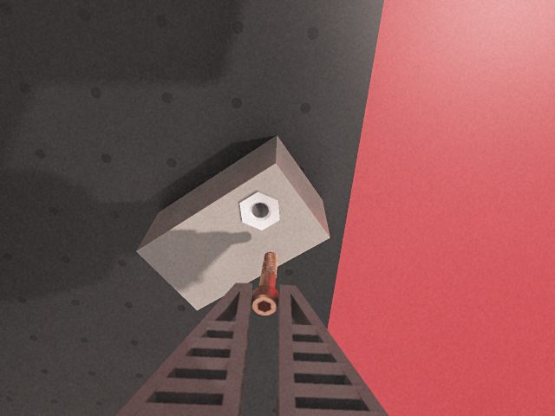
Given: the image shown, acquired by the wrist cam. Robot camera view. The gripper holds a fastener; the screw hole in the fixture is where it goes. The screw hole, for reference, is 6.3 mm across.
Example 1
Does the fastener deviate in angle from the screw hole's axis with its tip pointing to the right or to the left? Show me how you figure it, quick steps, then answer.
Tip at x=271, y=257
20 mm back along its center line: x=265, y=296
If it were straight, that would be at x=269, y=296
The difference has a component of 3.8 px to the left
At about 3.38 px/mm, that's 3.8 / 3.38 = 1.1 mm
Its tail end leans asin(1.1 / 20) = 3° that way, so its tip points to the right
Answer: Right
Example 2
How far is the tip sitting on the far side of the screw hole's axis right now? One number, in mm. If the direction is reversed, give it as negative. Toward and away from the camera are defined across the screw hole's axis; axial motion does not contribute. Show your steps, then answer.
Tip at x=271, y=257, screw hole at x=260, y=211
Gap along the axis ≈ 15.1 mm
Pushed straight in, it lands at x=272, y=233
Its miss has a component of 21.0 px further from the camera
Scale that way ≈ 2.32 px/mm
Offset = 21.0 / 2.32 = 9.1 mm
Answer: 9.1
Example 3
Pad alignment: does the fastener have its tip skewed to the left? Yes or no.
No
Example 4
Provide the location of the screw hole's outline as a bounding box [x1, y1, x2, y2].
[251, 204, 268, 219]
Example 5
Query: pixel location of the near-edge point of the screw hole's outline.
x=260, y=204
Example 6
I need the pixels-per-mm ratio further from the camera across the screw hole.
2.4
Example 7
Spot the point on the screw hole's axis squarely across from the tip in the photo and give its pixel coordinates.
x=257, y=233
